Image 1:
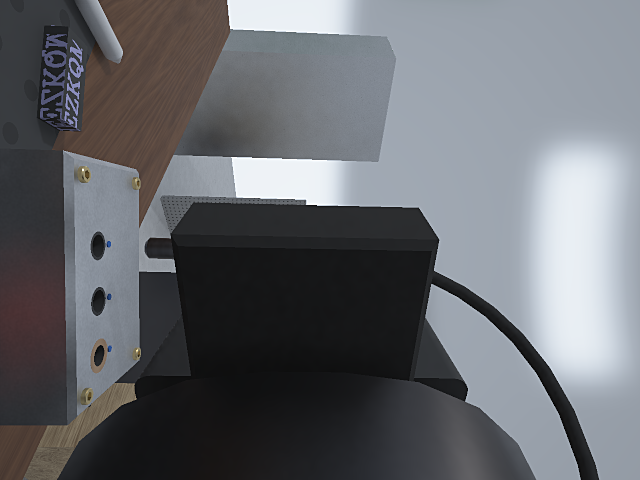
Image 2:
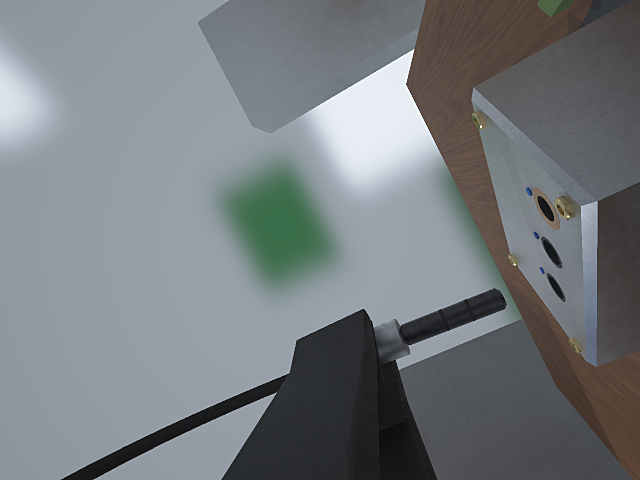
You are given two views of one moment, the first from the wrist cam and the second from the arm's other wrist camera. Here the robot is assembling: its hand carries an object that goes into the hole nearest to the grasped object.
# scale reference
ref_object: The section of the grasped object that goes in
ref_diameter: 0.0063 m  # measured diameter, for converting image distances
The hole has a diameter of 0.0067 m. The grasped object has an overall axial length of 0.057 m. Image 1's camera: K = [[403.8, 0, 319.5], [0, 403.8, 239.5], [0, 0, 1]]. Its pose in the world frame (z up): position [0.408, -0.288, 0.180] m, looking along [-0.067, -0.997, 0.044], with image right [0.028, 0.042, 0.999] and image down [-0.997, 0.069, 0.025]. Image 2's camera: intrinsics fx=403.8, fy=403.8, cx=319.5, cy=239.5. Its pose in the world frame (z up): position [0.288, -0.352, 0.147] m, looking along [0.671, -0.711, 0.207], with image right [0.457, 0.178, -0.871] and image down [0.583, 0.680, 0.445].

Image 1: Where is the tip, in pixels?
(147, 247)
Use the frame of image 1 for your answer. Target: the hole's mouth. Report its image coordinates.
(98, 245)
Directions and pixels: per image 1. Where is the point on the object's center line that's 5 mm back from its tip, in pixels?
(164, 248)
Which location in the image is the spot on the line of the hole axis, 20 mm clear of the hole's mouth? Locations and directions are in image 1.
(167, 247)
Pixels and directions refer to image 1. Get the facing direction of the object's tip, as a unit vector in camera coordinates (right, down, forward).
[-1.00, -0.04, -0.08]
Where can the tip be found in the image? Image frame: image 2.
(502, 297)
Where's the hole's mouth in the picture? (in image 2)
(555, 287)
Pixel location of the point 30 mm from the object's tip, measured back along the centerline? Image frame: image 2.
(402, 336)
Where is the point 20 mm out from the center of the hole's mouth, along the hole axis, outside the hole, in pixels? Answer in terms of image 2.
(484, 317)
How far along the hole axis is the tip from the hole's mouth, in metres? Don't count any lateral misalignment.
0.013 m
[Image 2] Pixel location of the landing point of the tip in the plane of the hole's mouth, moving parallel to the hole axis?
(549, 277)
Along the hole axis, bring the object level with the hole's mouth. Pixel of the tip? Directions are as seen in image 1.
(103, 246)
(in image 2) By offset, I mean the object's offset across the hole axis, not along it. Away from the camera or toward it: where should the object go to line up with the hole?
Toward it
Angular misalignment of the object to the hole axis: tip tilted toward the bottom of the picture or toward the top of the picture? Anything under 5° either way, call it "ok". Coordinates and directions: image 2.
ok
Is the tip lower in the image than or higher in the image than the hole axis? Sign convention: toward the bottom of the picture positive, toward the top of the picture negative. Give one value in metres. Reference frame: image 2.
-0.003
